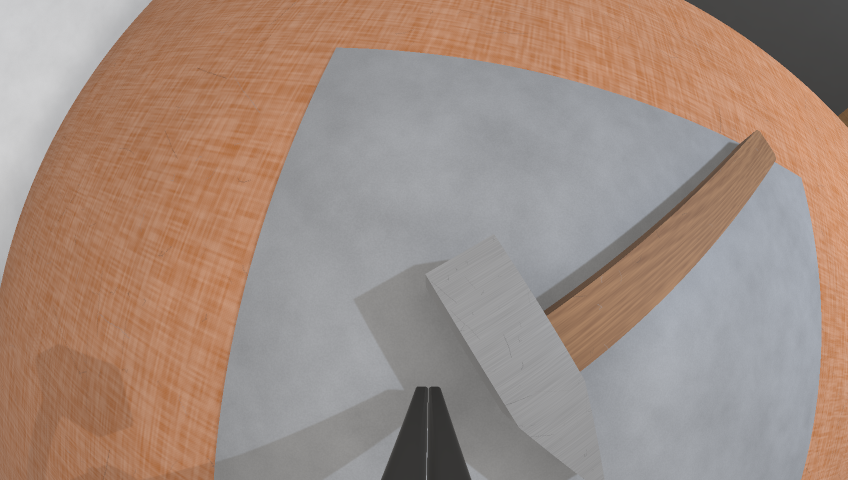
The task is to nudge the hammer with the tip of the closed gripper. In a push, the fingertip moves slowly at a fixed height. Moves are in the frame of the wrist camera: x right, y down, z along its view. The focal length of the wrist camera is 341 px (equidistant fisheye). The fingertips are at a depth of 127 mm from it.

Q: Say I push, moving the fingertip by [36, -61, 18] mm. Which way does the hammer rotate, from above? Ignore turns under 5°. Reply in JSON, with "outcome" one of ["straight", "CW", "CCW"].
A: {"outcome": "CW"}

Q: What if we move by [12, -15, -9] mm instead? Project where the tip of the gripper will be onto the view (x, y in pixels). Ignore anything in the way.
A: [462, 370]

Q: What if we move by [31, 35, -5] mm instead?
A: [500, 467]

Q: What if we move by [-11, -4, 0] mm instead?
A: [401, 388]

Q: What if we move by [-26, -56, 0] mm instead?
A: [358, 258]

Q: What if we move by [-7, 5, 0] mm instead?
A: [409, 408]
